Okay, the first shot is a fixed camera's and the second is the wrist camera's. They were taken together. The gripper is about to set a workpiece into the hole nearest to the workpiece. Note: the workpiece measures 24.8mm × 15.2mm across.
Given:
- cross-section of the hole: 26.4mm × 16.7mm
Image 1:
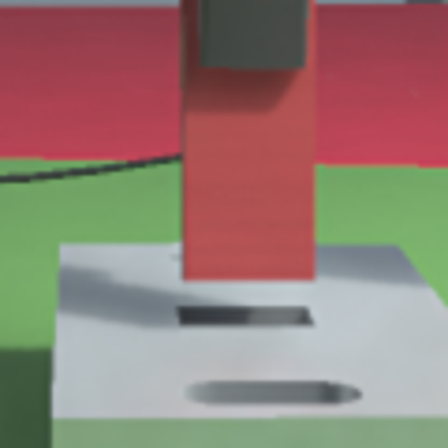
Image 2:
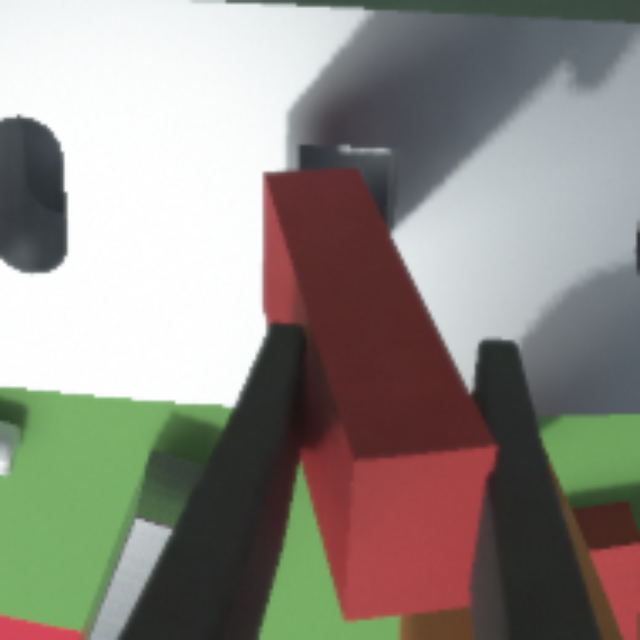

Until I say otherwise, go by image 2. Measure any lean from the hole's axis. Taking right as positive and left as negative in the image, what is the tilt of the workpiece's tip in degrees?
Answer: -11°

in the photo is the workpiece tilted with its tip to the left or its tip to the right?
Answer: left

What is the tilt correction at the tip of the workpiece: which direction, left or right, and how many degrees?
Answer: Right, 11°

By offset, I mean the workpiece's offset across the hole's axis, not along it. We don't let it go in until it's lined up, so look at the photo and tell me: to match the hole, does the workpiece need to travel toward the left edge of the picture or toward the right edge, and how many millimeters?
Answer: Toward the right edge, 6 mm
